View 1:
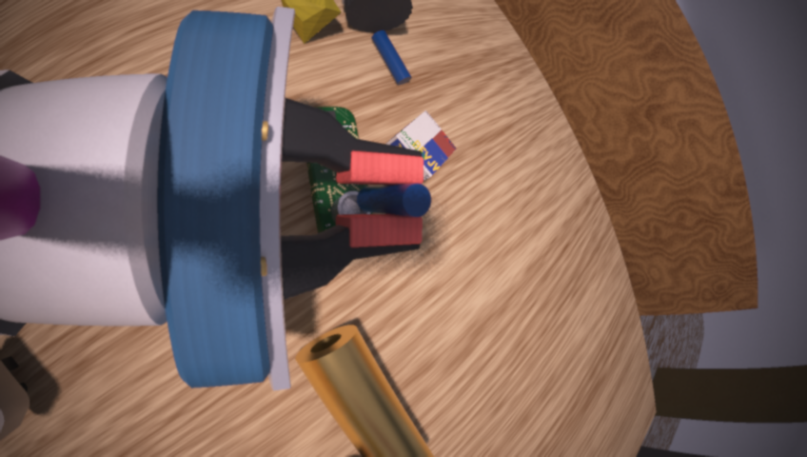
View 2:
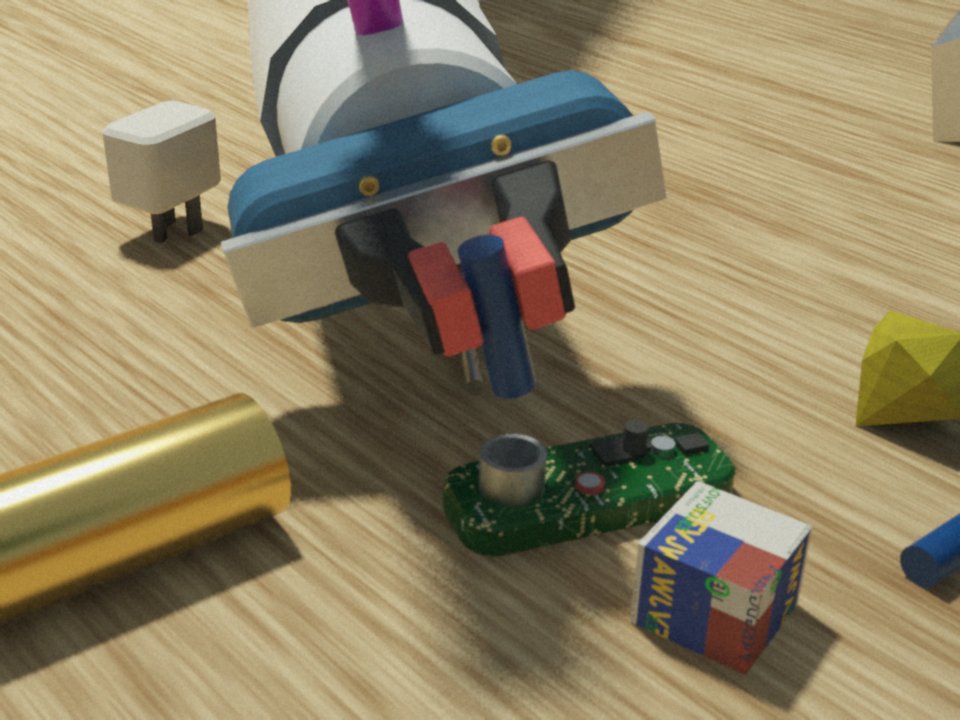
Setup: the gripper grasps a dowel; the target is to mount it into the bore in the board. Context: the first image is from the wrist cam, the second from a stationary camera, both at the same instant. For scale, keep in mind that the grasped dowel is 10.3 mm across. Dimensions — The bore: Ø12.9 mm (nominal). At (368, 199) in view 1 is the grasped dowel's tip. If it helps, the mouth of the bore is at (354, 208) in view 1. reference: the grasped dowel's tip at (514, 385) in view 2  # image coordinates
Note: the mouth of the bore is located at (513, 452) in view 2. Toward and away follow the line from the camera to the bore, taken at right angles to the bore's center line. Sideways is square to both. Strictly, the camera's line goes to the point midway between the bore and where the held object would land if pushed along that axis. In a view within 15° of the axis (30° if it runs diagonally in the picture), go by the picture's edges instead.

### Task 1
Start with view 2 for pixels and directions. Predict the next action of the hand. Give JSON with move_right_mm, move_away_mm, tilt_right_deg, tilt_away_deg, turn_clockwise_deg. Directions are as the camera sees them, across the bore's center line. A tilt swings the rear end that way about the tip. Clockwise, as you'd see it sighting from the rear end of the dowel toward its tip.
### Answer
{"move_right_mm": 0.4, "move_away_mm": -1.0, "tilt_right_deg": 13, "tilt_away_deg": 3, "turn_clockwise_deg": 0}
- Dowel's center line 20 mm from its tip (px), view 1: (391, 199)
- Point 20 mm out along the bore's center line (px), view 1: (372, 198)
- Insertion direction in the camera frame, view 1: [-0.48, 0.17, 0.86]
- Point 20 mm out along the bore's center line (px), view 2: (516, 380)
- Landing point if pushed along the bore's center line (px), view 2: (511, 450)
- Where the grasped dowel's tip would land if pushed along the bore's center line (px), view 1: (352, 208)
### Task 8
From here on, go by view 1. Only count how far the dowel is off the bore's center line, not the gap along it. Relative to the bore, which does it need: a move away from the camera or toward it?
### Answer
away
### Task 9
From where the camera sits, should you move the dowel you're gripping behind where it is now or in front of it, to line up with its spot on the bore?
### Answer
Behind
